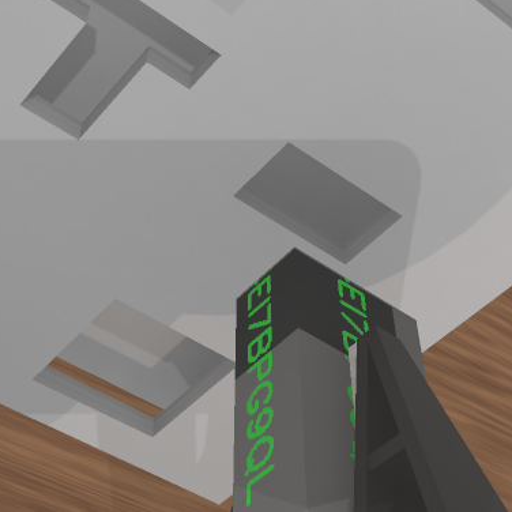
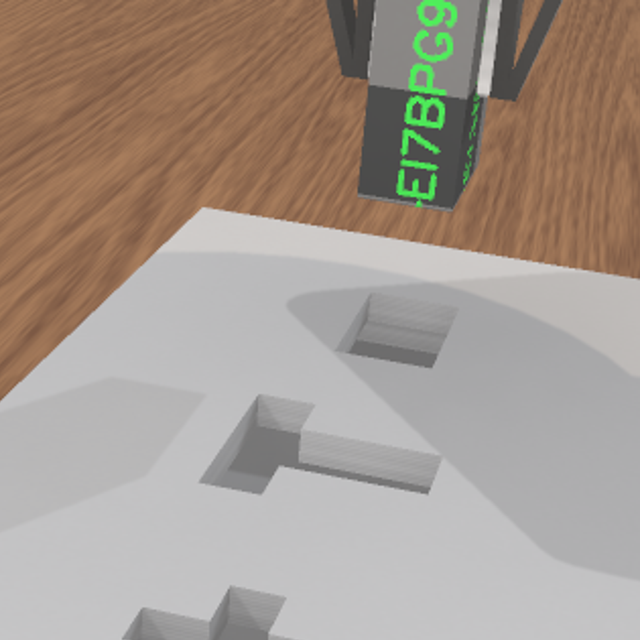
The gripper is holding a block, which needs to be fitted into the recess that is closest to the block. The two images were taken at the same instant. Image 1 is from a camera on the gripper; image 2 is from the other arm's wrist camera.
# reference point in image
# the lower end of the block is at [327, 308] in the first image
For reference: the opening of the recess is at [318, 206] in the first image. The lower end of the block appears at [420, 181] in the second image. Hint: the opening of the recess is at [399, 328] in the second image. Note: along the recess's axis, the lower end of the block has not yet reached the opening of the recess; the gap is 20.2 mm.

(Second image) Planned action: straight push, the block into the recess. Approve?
Yes. It's lined up and straight, so guide it straight in.
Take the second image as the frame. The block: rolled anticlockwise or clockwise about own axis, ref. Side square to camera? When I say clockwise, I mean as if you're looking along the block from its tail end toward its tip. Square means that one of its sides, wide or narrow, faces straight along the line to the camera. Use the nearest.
Clockwise
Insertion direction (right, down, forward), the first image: [0.00, -0.61, 0.79]
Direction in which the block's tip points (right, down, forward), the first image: [0.00, -0.61, 0.80]
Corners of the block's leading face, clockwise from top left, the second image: [391, 152], [478, 165], [451, 213], [356, 198]
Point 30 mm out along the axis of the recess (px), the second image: [426, 104]
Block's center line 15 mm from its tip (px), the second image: [434, 62]
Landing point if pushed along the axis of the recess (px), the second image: [402, 327]
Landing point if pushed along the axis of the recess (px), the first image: [319, 208]
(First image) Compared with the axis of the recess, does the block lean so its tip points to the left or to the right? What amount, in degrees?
0°
